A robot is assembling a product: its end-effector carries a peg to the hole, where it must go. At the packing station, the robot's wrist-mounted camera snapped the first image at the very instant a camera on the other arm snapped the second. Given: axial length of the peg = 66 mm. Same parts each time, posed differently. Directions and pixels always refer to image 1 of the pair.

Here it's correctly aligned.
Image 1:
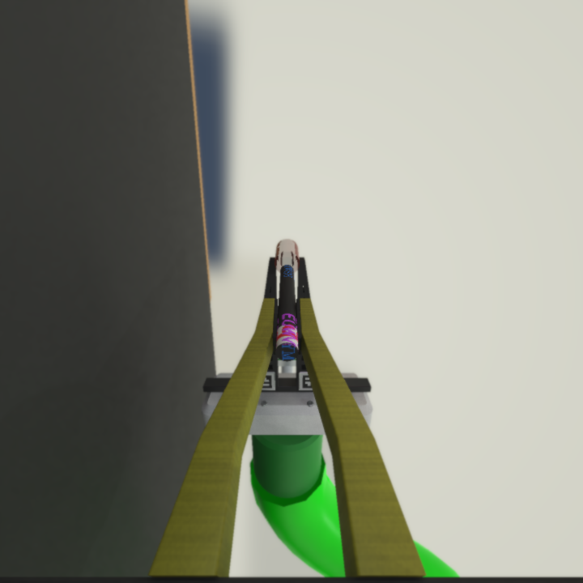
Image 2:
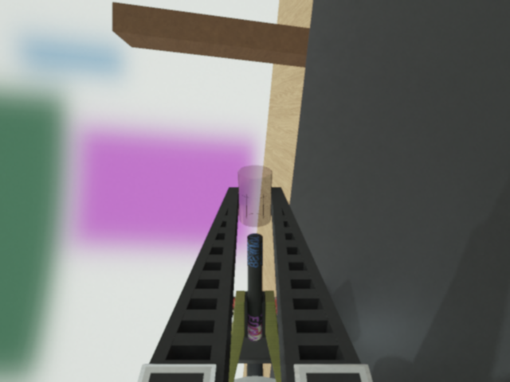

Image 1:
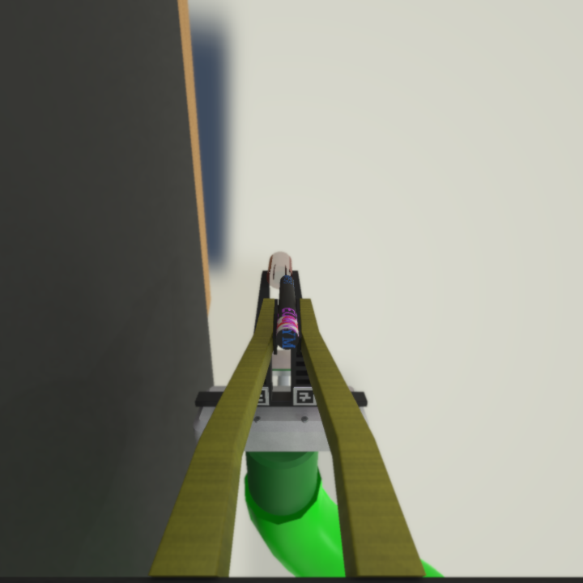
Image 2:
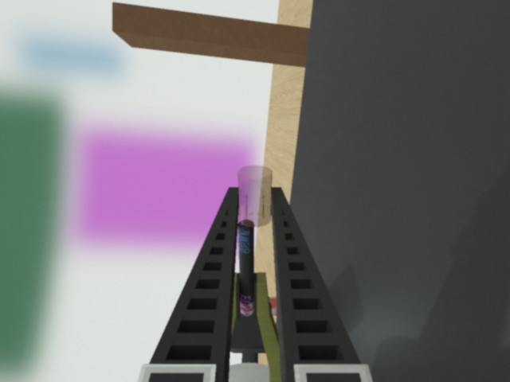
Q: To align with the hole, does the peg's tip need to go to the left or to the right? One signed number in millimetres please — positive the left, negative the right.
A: 4

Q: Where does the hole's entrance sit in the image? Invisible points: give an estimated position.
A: x=279, y=278

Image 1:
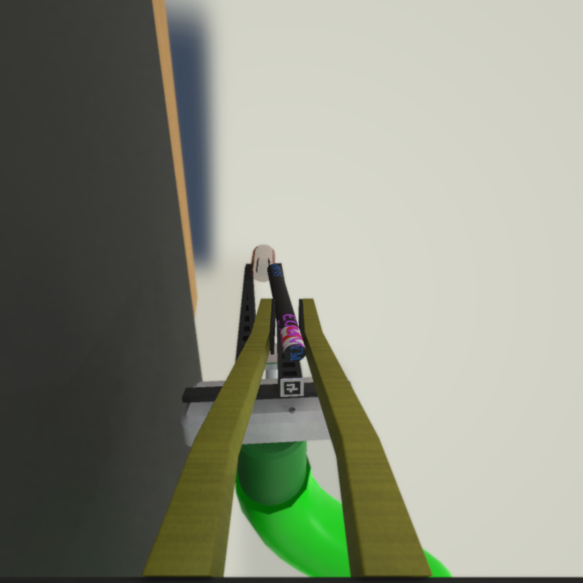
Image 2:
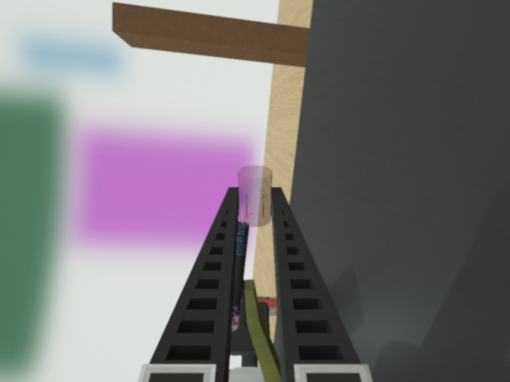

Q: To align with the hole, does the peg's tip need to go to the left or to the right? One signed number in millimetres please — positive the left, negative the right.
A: 6

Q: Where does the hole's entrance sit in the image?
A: x=262, y=270

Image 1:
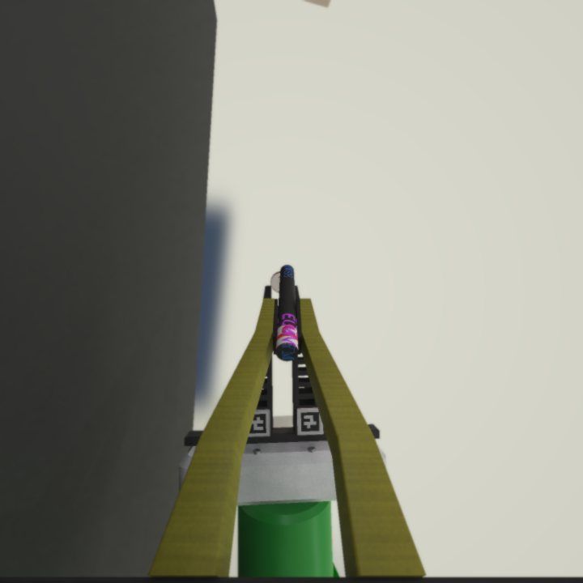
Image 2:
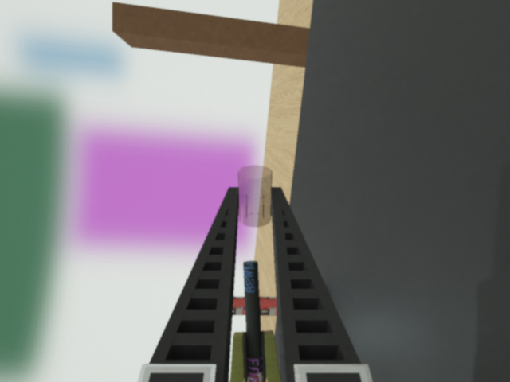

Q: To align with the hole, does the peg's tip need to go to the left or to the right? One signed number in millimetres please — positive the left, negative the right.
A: 2

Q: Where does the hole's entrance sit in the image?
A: x=281, y=282

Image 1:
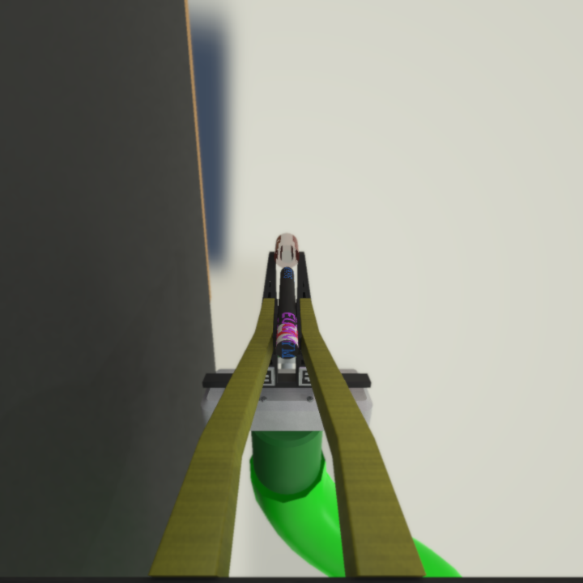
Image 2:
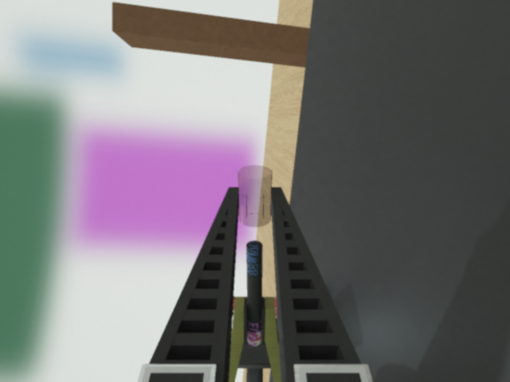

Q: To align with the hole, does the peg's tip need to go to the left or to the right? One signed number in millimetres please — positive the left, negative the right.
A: 0

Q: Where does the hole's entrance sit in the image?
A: x=286, y=257
